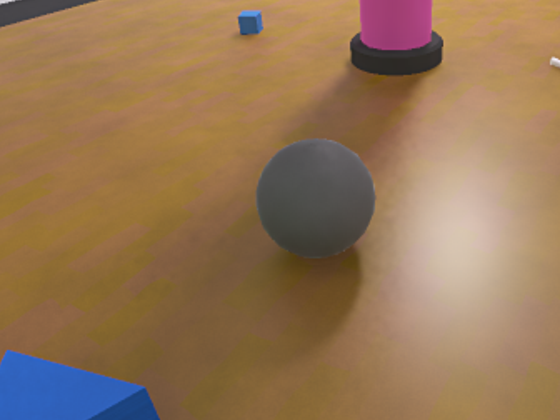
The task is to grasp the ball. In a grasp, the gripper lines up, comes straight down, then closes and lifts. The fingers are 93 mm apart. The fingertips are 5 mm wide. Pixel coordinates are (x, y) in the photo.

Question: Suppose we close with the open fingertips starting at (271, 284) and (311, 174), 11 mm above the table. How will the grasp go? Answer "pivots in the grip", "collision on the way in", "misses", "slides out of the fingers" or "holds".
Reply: holds
